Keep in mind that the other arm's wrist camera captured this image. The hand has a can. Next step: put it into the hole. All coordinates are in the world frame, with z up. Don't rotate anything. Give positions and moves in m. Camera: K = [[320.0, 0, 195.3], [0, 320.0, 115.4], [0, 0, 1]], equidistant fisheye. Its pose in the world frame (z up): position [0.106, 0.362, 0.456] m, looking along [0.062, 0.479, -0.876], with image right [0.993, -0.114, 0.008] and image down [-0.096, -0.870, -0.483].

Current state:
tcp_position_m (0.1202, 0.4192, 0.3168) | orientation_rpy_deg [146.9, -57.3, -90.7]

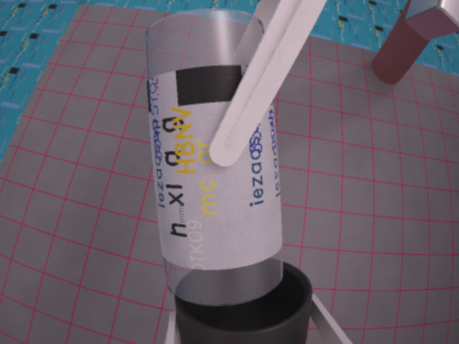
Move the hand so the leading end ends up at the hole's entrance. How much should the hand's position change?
(0.0089, -0.0063, 0.0000)
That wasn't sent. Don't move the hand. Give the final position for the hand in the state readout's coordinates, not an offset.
(0.1202, 0.4192, 0.3168)
